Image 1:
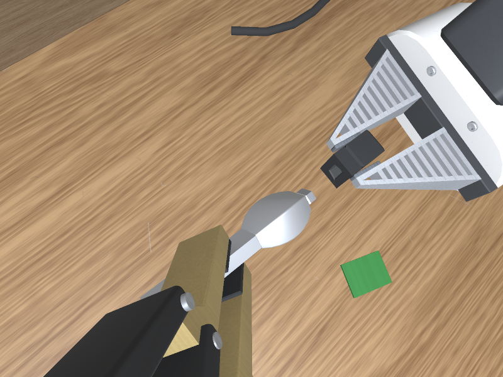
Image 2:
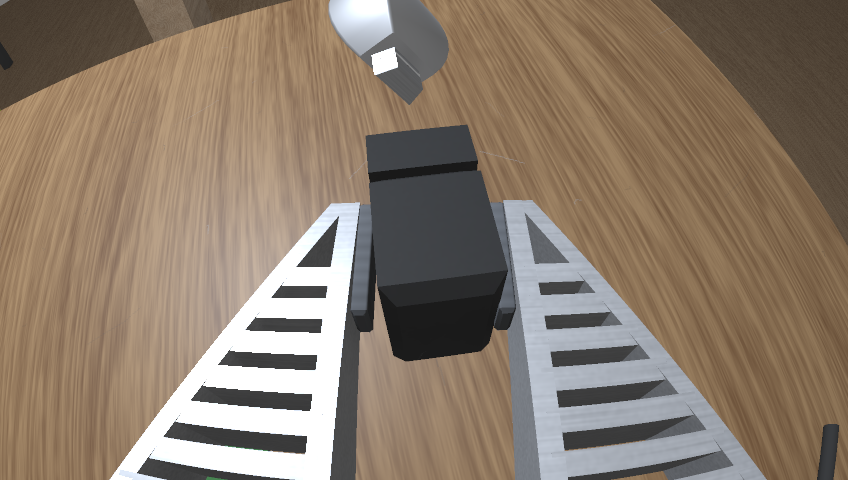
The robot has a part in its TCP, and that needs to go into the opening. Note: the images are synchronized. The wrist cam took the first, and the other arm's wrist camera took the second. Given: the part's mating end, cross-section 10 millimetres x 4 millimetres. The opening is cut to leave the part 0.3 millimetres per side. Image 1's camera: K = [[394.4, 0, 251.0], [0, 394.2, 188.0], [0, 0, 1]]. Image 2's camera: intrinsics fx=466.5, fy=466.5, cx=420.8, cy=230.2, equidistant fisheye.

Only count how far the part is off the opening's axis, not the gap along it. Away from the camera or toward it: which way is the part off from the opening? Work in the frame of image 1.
toward
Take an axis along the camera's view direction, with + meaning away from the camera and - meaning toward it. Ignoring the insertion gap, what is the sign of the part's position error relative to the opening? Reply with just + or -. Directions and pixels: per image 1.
-
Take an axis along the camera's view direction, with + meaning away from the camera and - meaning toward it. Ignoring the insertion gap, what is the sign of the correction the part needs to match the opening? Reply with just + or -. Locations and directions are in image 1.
+
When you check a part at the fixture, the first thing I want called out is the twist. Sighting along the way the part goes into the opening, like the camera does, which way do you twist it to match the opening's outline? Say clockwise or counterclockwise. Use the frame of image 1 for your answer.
counterclockwise
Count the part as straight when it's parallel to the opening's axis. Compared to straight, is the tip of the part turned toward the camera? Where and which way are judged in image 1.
No
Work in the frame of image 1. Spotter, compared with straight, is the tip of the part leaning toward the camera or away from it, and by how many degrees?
Away from the camera, 3°
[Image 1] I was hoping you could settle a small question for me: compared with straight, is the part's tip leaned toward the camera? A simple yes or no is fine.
No
